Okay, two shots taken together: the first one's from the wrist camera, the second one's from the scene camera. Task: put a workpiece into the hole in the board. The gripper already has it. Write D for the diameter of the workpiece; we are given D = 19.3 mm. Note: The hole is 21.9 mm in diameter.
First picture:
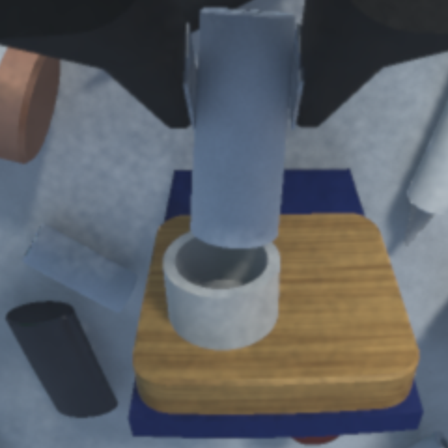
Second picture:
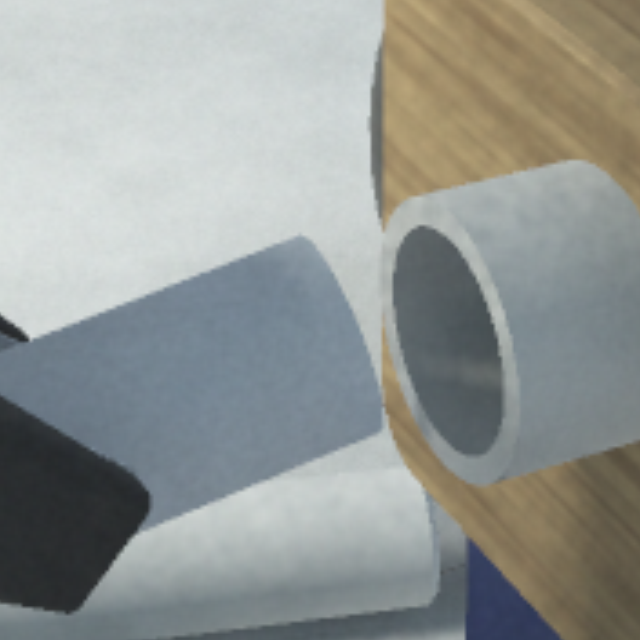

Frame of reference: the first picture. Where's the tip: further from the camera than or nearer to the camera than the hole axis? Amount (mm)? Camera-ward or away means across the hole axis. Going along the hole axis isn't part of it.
Nearer, 1.8 mm

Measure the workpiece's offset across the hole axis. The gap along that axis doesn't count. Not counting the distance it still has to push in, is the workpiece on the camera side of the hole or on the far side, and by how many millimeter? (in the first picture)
On the camera side, 1.8 mm.

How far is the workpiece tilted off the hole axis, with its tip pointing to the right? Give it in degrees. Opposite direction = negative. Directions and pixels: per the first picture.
-4.5

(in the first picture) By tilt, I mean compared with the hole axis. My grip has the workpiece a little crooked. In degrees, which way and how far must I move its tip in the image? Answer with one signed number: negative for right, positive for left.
-4.5°

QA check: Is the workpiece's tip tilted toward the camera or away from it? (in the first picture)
The tip is tilted 11.7° toward the camera.

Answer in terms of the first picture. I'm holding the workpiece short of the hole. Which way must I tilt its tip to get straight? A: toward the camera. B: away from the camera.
B
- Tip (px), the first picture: (234, 229)
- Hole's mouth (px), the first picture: (221, 258)
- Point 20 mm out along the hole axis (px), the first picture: (218, 185)
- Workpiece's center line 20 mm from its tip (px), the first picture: (239, 142)
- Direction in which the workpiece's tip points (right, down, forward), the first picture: [-0.07, 0.95, 0.30]
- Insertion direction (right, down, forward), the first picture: [0.00, 0.87, 0.49]
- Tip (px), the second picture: (338, 334)
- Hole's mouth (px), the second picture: (446, 342)
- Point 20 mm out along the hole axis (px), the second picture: (246, 394)
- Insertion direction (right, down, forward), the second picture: [0.85, -0.23, 0.47]
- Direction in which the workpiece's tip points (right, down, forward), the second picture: [0.88, -0.37, 0.30]
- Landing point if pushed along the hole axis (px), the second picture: (430, 310)
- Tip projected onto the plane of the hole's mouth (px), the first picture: (235, 263)
